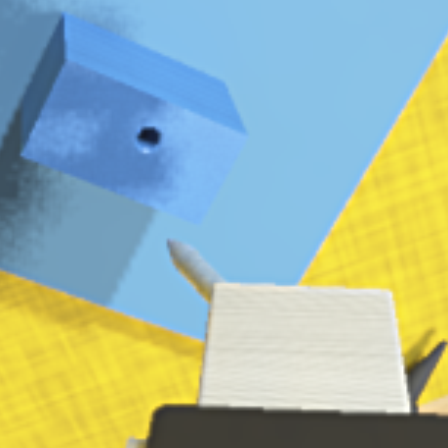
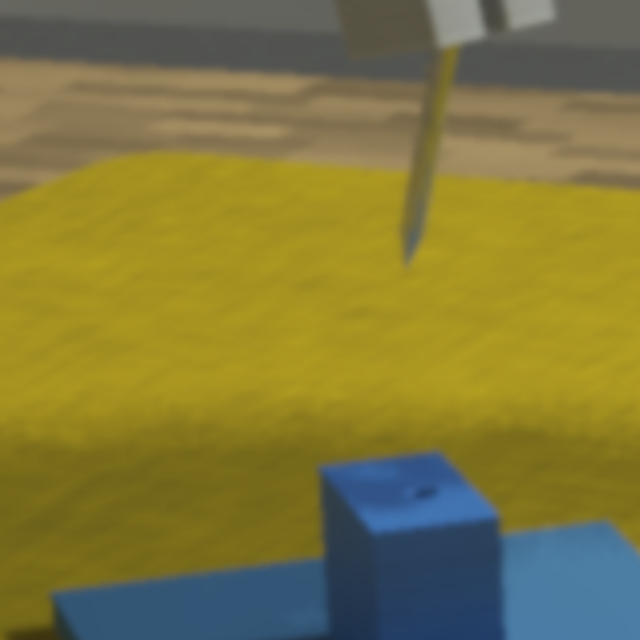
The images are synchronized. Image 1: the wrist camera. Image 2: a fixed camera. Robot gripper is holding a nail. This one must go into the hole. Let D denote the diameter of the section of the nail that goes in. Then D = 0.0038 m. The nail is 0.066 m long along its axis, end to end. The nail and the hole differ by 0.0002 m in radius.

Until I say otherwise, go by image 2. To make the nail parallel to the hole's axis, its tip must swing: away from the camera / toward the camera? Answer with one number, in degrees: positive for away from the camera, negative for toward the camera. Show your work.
If it were straight, the nail would be seen about 75° from end-on
It's seen about 64° from end-on
Its rear end leans 75 - 64 = 11° toward the camera, so its tip points away from the camera
So: -11

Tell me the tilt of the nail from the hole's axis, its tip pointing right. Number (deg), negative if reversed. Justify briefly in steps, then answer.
Tip at (405, 266)
30 mm back along its center line: (438, 83)
If it were straight, that would be at (395, 67)
The difference has a component of 42.5 px right
At about 6.89 px/mm, that's 42.5 / 6.89 = 6.2 mm
Its rear end leans asin(6.2 / 30) = 12° that way, so its tip points left
So: -12
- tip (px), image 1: (167, 240)
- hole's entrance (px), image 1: (148, 139)
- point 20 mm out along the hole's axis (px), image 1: (160, 190)
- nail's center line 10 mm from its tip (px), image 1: (196, 270)
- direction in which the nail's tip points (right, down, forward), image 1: [-0.49, -0.44, 0.75]
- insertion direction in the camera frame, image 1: [-0.22, -0.50, 0.84]
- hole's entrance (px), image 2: (422, 492)
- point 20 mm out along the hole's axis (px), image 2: (415, 364)
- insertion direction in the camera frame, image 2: [0.06, 0.95, 0.29]
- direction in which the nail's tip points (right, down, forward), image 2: [-0.15, 0.86, 0.48]
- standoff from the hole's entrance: 35.1 mm
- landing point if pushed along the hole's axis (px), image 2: (417, 492)
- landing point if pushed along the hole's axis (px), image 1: (145, 142)
